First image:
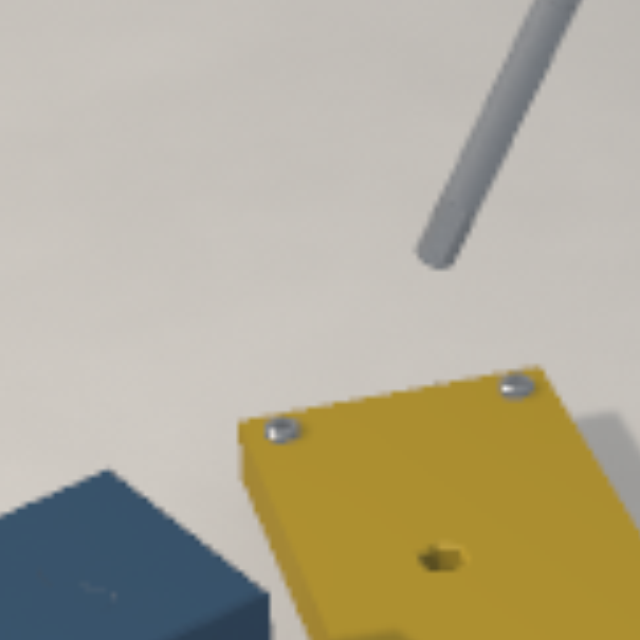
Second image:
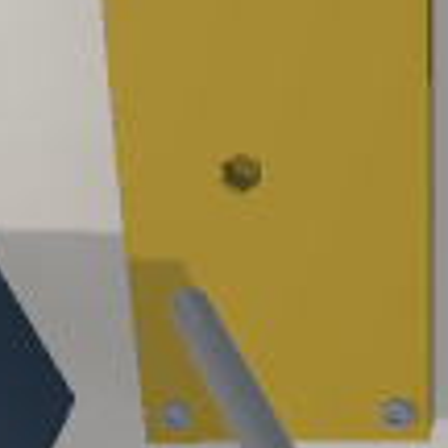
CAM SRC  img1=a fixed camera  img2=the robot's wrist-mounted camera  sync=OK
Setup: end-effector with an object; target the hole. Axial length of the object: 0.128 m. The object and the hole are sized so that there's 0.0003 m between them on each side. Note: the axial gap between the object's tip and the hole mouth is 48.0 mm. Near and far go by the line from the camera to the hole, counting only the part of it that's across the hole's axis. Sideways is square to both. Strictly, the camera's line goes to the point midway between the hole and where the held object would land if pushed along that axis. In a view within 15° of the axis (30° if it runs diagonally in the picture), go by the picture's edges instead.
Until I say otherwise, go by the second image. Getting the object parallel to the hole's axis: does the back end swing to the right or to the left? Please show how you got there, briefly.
Tip at (186, 303)
30 mm back along its center line: (251, 420)
If it were straight, that would be at (141, 411)
The difference has a component of 105.5 px to the right
At about 8.65 px/mm, that's 105.5 / 8.65 = 12.2 mm
Its back end leans asin(12.2 / 30) = 24° that way, so its tip points to the left
So: Left

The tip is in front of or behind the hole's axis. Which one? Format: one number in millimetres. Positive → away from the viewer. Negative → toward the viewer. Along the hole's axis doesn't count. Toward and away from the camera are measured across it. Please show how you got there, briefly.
The second image: tip at (186, 303), hole at (243, 174)
The first image: tip at (432, 260), hole at (443, 557)
Let g be the gap along the axis, d the offset away from the second image's camera, and s the offset to the right in the second image
s ≈ 0.1 mm
In the second image it looks 18.1 mm out along the axis: 0.37 g + 0.93 d = 18.1
In the first image it looks 38.9 mm out along the axis: 0.81 g - 0.57 d - 0.11 s = 38.9
Solving: g = 48.2 mm, d = 0.3 mm
So: 0.3

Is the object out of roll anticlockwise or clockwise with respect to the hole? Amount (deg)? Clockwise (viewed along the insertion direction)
Unclear from this view: probably between 23° clockwise and 7° anticlockwise. A closer look or another angle would help.
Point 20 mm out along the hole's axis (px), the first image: (438, 437)
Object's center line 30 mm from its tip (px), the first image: (523, 70)
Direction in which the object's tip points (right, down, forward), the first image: [-0.41, 0.81, 0.41]
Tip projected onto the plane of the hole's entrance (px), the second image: (243, 175)
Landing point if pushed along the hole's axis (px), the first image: (443, 557)

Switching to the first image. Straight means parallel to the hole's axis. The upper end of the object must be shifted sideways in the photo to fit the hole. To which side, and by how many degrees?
Left, 25°
